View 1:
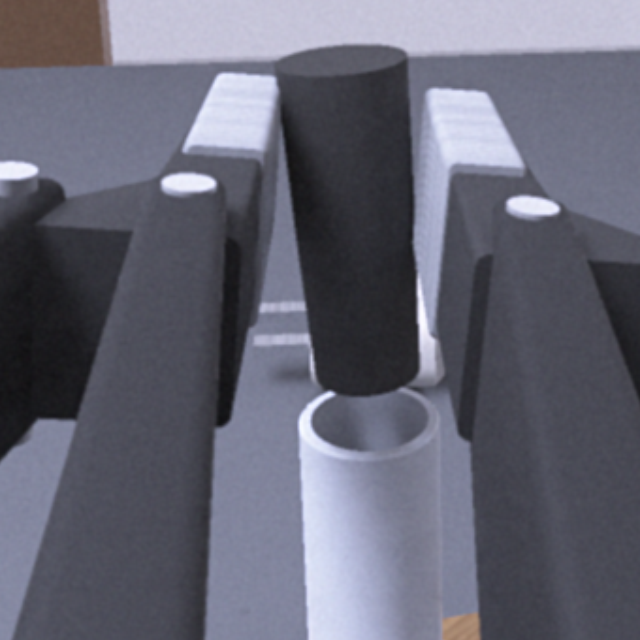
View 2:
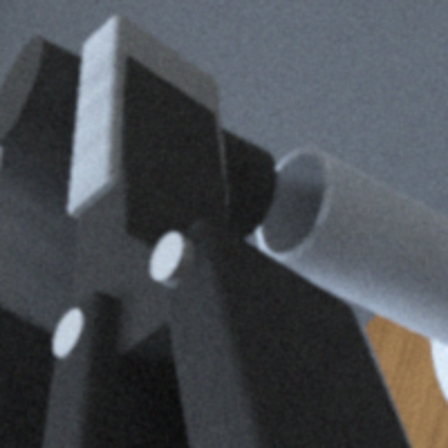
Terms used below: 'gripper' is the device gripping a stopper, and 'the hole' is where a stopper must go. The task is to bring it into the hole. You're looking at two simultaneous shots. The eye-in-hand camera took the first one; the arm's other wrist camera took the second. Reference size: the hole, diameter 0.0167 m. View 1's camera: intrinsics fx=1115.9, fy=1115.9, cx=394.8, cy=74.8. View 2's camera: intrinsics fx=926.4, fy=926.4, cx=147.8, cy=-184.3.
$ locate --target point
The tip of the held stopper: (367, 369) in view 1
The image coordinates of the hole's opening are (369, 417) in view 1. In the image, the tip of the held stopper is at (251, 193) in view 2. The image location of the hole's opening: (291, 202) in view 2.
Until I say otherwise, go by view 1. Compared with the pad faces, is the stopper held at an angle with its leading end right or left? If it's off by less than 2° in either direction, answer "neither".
Right

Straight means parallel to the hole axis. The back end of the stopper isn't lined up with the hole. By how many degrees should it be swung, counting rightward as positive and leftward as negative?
+3°

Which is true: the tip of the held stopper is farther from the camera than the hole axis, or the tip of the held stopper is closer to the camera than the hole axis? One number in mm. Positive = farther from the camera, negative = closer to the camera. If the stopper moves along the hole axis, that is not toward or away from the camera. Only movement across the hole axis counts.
-2

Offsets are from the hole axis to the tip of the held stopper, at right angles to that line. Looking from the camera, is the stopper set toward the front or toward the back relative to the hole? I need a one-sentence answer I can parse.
It is set toward the front.

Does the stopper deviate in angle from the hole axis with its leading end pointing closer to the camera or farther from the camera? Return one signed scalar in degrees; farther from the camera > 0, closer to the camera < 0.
0
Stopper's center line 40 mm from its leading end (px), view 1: (343, 85)
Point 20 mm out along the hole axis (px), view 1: (365, 285)
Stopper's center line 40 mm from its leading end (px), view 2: (35, 97)
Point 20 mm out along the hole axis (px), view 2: (195, 153)
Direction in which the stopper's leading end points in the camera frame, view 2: [0.85, 0.47, 0.25]
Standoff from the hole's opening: 9 mm
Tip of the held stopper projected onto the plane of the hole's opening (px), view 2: (293, 214)
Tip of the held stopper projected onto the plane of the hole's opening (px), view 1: (369, 427)

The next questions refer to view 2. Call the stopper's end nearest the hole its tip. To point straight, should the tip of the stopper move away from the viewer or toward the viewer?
away

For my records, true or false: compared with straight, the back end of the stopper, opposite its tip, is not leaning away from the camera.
False
